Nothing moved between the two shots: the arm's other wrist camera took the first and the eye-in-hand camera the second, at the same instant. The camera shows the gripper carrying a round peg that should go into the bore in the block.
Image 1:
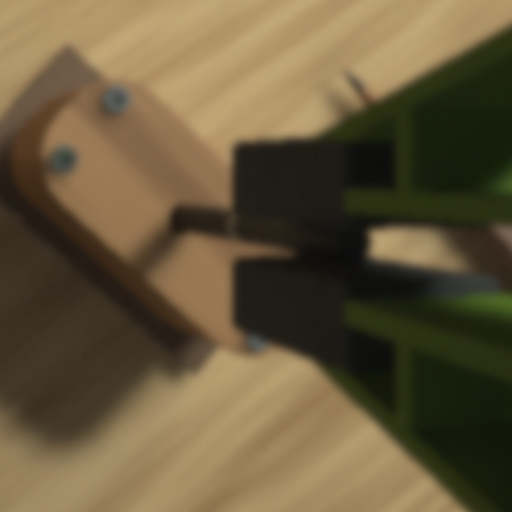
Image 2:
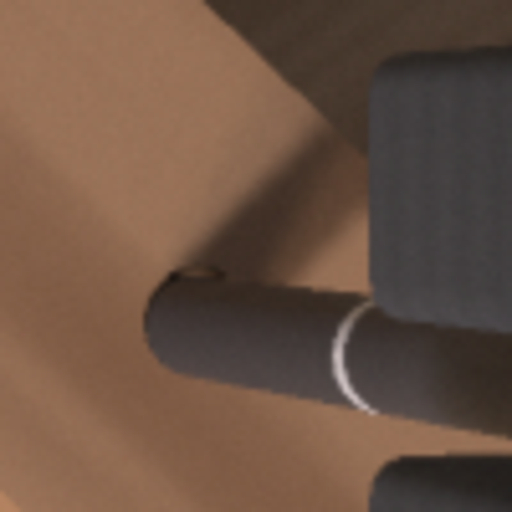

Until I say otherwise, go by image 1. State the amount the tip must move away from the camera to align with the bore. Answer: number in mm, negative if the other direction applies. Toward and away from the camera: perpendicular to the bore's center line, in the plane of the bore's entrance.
-0.5

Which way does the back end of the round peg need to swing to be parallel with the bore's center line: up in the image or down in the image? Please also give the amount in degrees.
0.0°

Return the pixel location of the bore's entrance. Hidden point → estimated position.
[182, 219]

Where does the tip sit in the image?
[187, 218]

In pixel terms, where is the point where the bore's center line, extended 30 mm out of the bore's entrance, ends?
[252, 229]

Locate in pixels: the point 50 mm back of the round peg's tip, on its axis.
[327, 238]

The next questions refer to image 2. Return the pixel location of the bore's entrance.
[196, 321]

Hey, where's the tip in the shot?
[192, 326]

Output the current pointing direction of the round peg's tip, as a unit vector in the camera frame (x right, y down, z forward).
[-0.29, 0.00, 0.96]

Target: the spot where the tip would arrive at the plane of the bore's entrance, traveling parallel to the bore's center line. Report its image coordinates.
[185, 325]

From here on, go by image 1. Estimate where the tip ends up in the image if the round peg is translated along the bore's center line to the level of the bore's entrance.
[185, 218]

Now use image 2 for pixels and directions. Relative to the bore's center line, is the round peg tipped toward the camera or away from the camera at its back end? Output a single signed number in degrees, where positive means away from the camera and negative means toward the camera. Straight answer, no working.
0.0
